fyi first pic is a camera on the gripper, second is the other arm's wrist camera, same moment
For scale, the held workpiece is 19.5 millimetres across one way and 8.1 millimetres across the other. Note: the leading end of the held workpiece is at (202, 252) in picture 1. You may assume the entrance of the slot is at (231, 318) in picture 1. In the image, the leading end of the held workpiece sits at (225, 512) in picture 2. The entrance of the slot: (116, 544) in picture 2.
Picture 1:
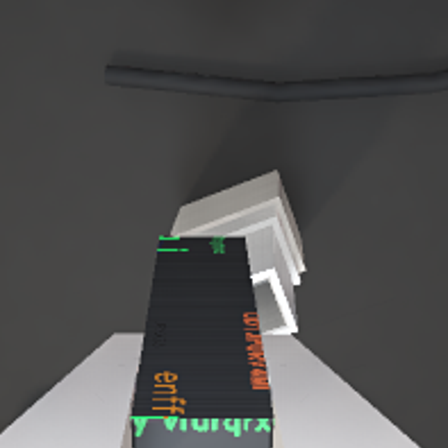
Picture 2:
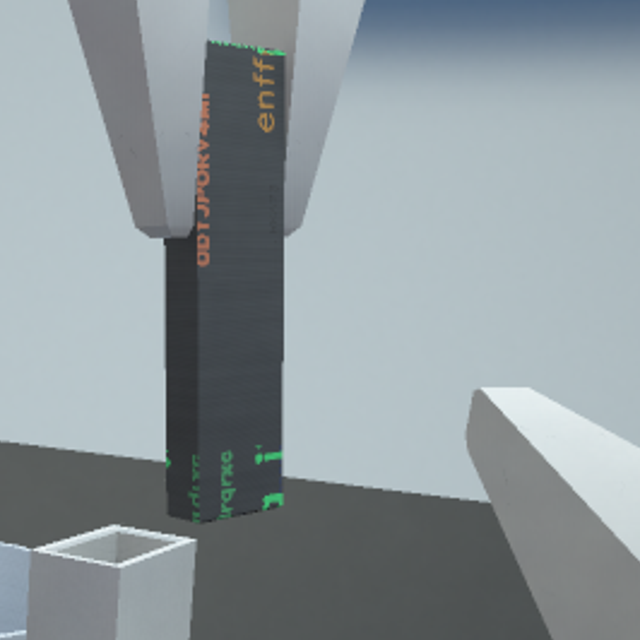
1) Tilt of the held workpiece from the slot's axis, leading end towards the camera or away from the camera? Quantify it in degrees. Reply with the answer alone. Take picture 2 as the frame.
2 degrees away

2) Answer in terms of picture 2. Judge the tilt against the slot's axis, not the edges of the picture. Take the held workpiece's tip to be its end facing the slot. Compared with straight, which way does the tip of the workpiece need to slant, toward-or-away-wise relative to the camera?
Toward the camera

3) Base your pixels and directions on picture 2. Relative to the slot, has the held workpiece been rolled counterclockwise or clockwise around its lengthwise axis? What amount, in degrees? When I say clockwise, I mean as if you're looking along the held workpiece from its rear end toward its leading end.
22 degrees clockwise

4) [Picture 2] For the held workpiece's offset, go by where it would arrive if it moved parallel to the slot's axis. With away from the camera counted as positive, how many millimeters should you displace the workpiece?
11.1 mm

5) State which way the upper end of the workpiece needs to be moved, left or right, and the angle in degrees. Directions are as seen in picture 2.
Right, 4 degrees
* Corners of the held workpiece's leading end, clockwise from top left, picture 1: (161, 238), (242, 238), (242, 267), (162, 267)
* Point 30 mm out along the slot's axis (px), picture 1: (225, 373)
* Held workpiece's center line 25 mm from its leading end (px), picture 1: (202, 295)
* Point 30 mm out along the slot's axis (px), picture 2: (126, 382)
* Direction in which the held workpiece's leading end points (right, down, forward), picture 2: [0.02, 0.99, 0.16]
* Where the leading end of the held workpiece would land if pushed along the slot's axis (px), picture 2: (221, 566)
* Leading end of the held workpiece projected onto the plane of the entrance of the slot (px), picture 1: (205, 240)

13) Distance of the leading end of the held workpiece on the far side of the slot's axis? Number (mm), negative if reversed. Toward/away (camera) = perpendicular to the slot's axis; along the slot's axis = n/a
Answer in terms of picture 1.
-19.7
